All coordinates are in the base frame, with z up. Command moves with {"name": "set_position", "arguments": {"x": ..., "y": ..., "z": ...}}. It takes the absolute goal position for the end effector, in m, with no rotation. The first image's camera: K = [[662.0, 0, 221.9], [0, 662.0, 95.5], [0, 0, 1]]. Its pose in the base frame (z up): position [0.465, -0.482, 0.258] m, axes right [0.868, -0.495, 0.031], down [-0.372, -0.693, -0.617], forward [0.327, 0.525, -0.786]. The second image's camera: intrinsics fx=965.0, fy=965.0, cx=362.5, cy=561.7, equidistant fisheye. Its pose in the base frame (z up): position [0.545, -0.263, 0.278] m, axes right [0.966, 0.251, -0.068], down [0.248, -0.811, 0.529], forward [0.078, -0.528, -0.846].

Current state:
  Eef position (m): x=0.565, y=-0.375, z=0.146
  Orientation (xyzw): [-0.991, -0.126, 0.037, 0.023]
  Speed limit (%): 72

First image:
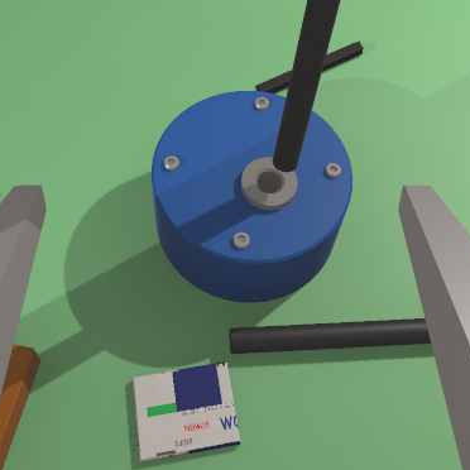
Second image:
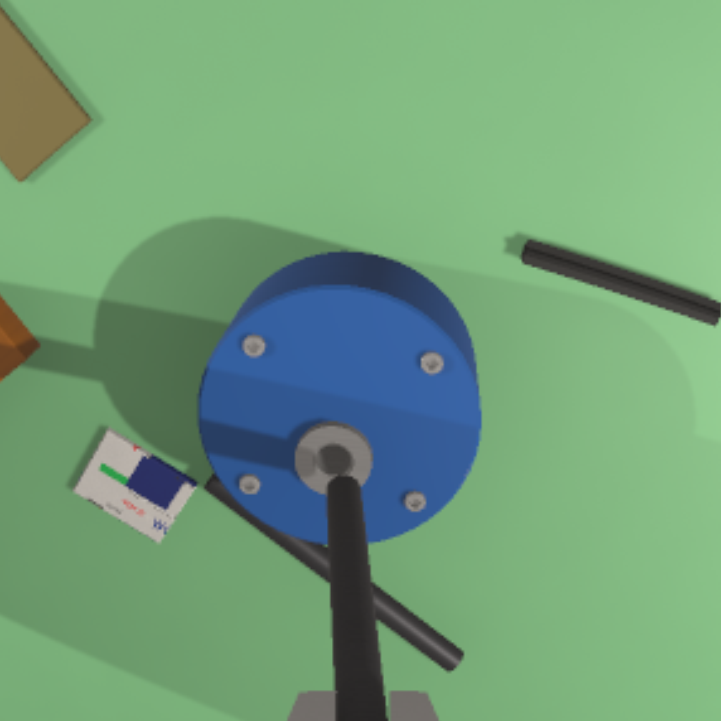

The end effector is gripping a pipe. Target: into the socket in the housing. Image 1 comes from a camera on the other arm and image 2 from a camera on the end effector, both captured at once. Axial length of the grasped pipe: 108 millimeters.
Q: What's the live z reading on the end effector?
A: 0.146 m
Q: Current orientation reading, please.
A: [-0.991, -0.126, 0.037, 0.023]
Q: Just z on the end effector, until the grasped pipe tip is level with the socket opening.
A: {"name": "set_position", "arguments": {"x": 0.565, "y": -0.375, "z": 0.134}}
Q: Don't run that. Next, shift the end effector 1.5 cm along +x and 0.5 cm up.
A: {"name": "set_position", "arguments": {"x": 0.580, "y": -0.375, "z": 0.151}}
